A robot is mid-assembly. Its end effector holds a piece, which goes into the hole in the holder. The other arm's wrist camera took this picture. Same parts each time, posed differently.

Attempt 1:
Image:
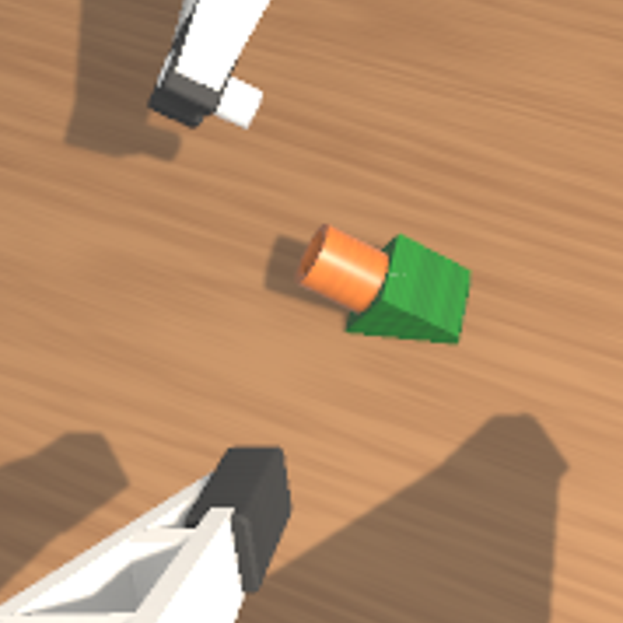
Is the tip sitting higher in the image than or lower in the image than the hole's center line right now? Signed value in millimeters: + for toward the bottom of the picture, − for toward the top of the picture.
-19
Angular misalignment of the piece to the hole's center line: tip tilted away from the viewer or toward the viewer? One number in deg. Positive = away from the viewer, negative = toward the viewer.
-12
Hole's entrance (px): (311, 253)
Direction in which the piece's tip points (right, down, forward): [0.89, 0.42, 0.17]

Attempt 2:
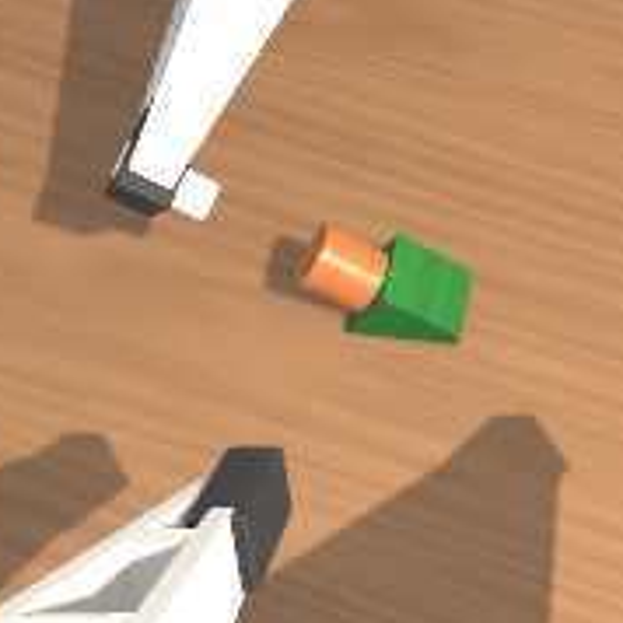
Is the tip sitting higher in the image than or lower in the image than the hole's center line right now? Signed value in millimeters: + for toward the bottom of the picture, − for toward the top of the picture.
0
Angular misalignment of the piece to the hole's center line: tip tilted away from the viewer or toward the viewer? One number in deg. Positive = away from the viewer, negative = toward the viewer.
0
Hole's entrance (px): (311, 253)
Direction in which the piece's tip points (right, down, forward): [0.84, 0.41, 0.37]

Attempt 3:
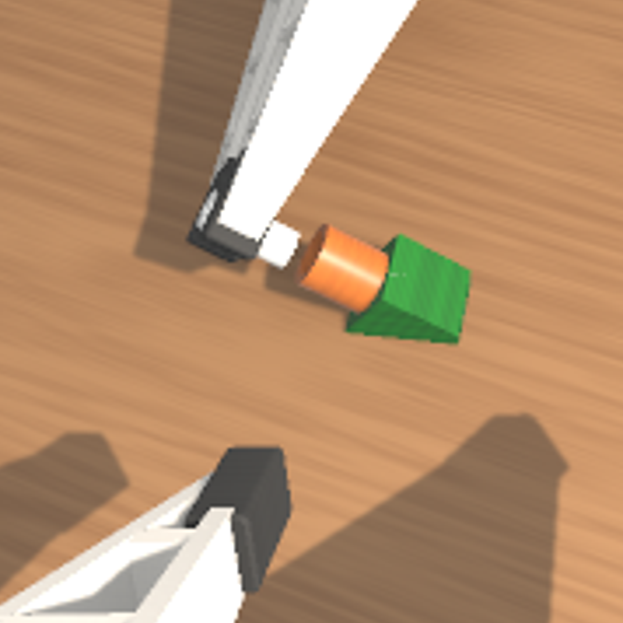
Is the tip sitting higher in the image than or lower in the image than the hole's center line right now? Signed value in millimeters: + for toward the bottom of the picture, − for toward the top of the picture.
1
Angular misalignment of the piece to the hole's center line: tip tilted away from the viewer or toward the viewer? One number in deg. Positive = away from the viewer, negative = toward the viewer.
0
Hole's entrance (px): (311, 253)
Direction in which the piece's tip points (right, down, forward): [0.83, 0.41, 0.37]

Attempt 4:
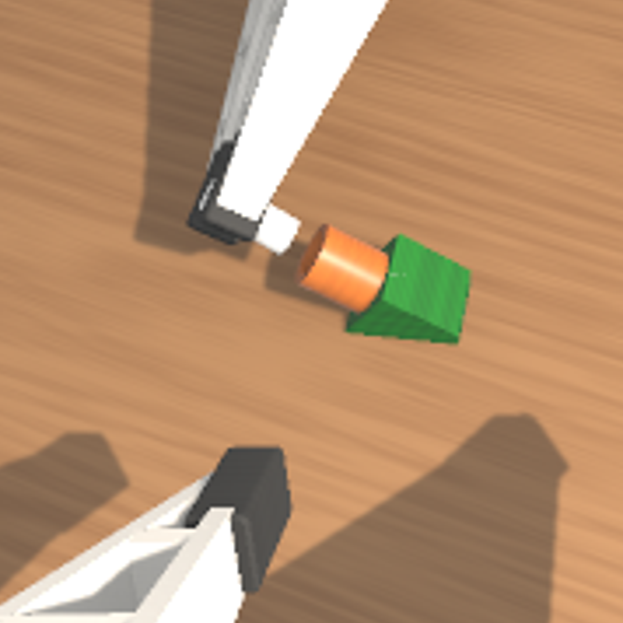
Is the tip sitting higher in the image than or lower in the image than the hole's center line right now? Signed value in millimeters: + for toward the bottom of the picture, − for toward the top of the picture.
-1
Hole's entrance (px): (311, 253)
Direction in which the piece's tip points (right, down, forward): [0.81, 0.46, 0.37]
